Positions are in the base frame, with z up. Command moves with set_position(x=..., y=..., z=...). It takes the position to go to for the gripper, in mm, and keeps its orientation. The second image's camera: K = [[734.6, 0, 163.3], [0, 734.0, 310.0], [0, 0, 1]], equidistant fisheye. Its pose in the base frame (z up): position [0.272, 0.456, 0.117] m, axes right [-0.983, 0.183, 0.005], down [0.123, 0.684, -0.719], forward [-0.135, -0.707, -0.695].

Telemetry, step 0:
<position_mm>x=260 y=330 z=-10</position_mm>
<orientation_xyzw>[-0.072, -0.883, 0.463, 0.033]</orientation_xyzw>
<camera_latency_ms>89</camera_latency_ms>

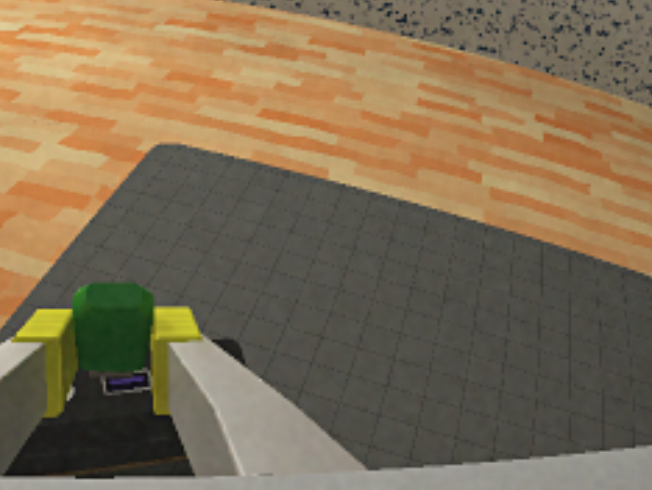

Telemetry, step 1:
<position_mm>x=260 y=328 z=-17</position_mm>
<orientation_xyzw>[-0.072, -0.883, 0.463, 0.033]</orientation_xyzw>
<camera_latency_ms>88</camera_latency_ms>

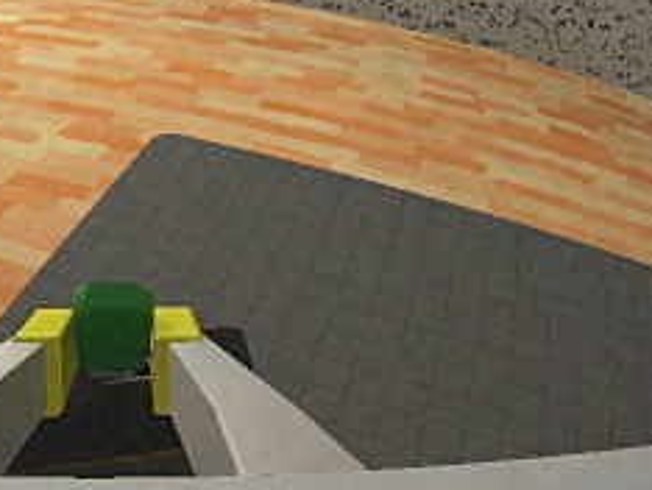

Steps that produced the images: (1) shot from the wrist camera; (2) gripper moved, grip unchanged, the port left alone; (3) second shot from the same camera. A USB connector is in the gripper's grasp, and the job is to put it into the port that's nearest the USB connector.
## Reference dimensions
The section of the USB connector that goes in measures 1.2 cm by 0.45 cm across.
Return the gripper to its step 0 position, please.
set_position(x=260, y=330, z=-10)

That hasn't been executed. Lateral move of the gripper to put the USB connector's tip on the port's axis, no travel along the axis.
set_position(x=255, y=328, z=-17)

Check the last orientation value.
[-0.072, -0.883, 0.463, 0.033]
